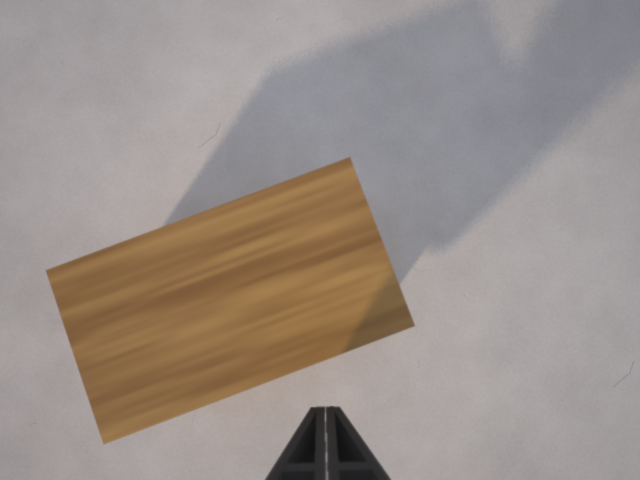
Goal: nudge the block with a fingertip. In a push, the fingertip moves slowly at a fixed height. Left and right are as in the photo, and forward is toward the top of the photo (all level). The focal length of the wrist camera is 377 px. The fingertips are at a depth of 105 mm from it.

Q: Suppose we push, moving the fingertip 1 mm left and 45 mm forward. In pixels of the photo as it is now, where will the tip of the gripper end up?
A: (323, 265)

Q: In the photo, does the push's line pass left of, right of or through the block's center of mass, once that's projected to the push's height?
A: Right of it

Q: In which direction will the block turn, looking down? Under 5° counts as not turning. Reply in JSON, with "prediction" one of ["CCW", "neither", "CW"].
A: {"prediction": "CCW"}

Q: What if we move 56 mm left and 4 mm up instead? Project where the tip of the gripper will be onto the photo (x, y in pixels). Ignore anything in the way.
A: (116, 433)

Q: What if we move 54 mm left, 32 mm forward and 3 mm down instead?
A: (139, 309)

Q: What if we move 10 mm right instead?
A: (361, 427)
